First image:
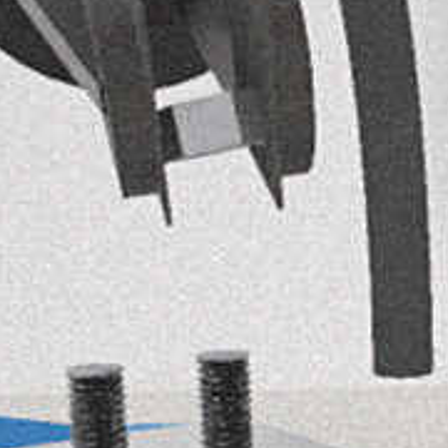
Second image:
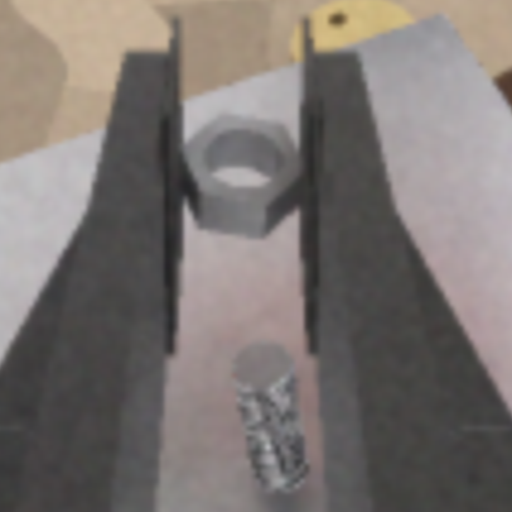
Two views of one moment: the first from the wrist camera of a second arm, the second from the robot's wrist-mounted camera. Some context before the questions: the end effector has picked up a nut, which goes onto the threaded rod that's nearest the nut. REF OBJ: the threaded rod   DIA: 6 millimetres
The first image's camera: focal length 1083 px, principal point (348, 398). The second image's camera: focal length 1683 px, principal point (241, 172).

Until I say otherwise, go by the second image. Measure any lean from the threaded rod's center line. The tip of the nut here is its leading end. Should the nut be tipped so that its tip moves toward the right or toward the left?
Its tip should move toward the right.

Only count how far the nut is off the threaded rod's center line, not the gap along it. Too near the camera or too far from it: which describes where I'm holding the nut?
Too far from it.

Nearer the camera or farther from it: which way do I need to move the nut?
Nearer the camera.

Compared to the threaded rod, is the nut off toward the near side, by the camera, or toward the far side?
Toward the far side, 3.9 mm.
